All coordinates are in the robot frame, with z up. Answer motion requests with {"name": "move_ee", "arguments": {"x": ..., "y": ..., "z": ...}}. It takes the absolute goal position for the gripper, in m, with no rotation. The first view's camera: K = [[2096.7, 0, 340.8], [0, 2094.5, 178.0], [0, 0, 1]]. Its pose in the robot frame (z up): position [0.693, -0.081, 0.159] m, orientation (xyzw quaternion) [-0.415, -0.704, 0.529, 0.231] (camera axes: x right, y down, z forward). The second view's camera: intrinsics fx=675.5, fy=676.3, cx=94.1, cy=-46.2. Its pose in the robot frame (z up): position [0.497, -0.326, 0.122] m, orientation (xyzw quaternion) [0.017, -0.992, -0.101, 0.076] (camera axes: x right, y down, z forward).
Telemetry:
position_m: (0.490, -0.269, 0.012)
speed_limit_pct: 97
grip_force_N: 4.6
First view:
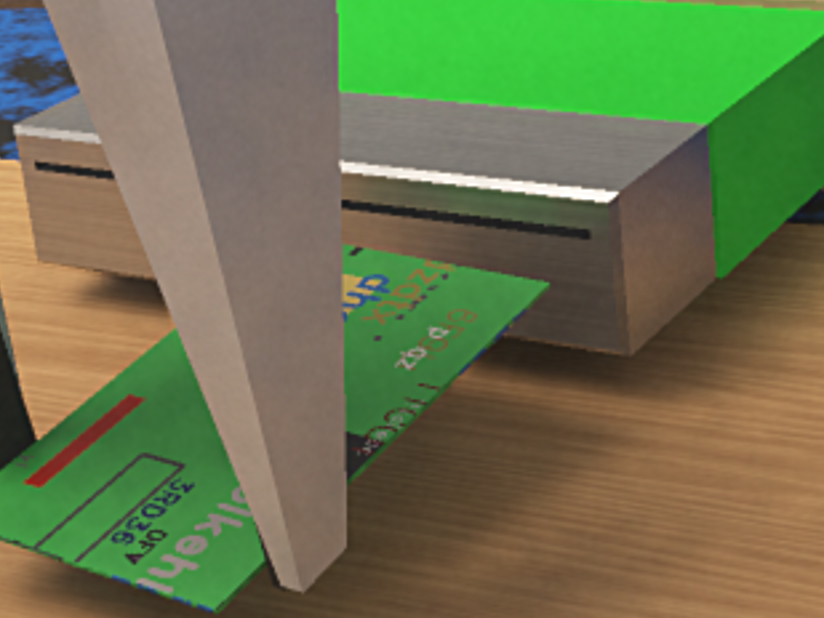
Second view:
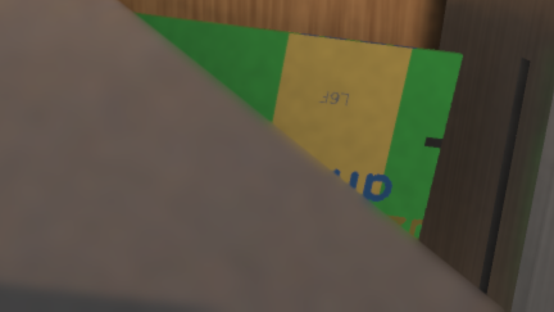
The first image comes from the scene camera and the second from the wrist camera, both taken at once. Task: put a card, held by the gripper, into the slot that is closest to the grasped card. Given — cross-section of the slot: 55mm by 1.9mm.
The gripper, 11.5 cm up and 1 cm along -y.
{"name": "move_ee", "arguments": {"x": 0.490, "y": -0.279, "z": 0.127}}

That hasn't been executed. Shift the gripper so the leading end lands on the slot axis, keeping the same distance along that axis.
{"name": "move_ee", "arguments": {"x": 0.490, "y": -0.269, "z": 0.015}}
